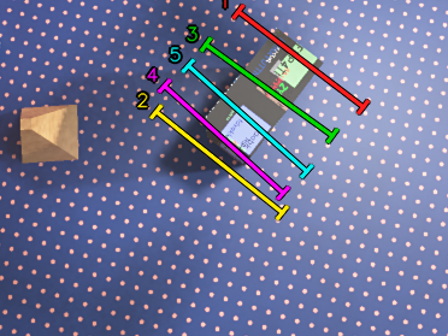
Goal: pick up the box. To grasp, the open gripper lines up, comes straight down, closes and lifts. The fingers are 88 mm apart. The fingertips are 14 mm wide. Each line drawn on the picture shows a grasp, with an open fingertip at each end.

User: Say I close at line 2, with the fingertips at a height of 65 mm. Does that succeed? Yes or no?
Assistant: No
